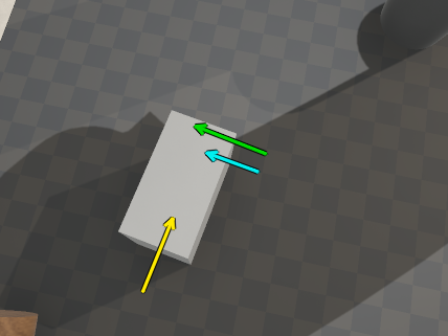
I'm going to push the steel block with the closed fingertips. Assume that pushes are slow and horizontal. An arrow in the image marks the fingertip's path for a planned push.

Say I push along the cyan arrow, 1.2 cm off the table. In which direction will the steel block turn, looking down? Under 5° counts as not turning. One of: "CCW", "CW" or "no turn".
CCW

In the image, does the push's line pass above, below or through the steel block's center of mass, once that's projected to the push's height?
Above it

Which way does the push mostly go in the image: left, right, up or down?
left

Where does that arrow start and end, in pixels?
From (257, 171) to (207, 153)
